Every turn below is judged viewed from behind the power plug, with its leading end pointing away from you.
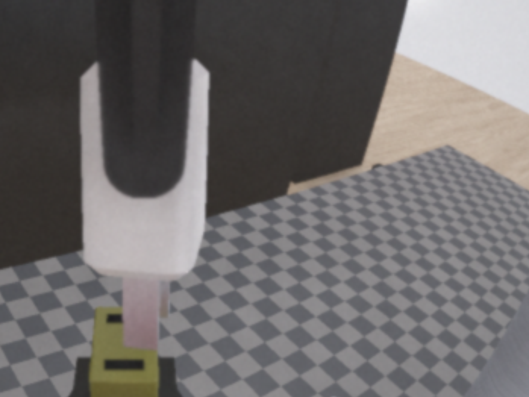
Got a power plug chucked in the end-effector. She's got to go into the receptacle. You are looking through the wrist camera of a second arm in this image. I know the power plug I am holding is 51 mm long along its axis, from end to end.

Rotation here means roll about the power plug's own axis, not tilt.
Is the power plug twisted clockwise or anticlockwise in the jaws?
clockwise
